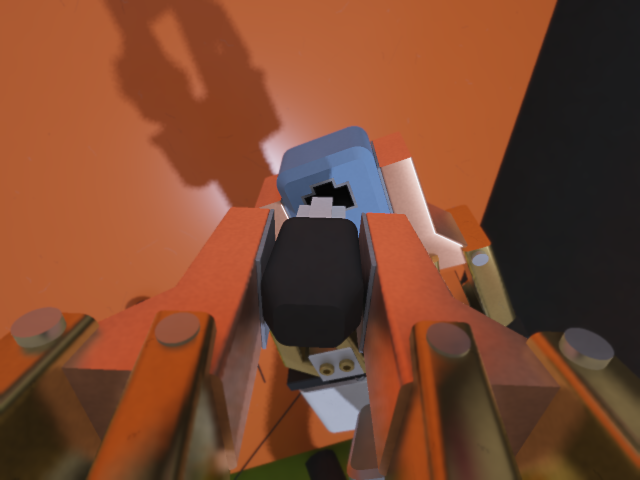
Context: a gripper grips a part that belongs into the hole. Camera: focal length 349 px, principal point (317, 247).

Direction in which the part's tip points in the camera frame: [0.06, -0.46, 0.89]
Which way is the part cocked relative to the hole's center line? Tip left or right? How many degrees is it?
2.0° right
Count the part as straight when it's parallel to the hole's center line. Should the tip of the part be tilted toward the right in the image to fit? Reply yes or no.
no
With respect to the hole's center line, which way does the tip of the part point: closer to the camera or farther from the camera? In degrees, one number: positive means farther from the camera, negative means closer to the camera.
10.5
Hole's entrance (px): (329, 201)
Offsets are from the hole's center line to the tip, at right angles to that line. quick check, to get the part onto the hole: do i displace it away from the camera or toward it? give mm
toward the camera, 1.9 mm
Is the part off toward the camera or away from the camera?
away from the camera
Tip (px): (322, 217)
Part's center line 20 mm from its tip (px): (317, 254)
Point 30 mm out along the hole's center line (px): (330, 279)
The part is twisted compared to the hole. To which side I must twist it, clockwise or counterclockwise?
Counterclockwise
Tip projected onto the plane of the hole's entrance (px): (322, 208)
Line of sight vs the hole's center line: 30.5°
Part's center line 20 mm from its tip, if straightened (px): (321, 268)
